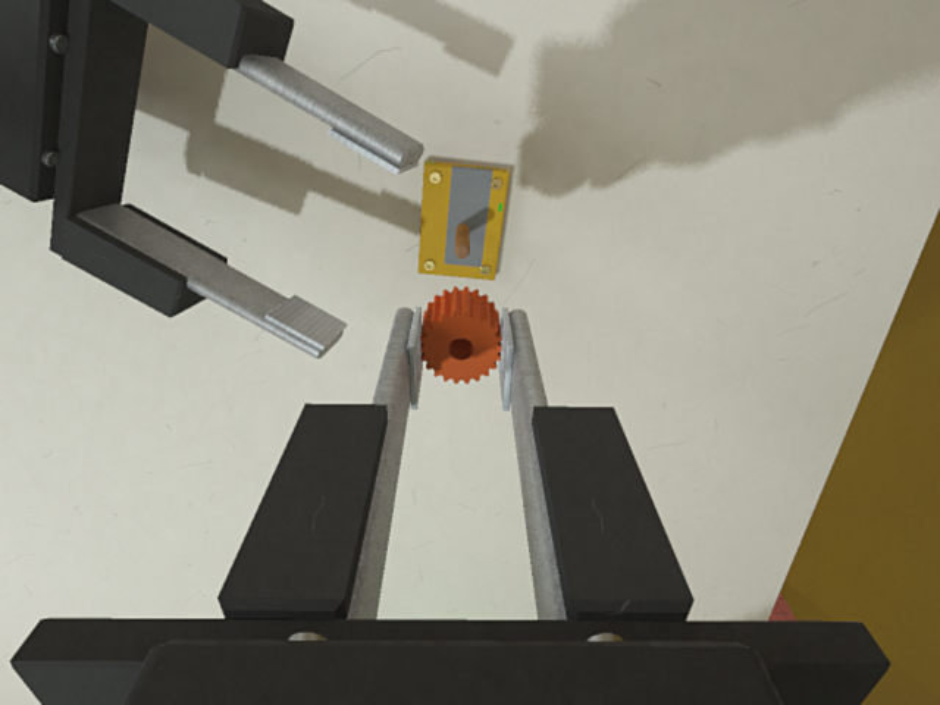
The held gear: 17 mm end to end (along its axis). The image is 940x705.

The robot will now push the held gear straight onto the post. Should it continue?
Yes. It's lined up and straight, so slide it straight on.
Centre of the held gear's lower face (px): (461,321)
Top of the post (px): (462,251)
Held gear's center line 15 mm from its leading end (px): (461,345)
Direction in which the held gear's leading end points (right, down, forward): [-0.01, -0.51, 0.86]
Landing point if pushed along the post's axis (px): (462,251)
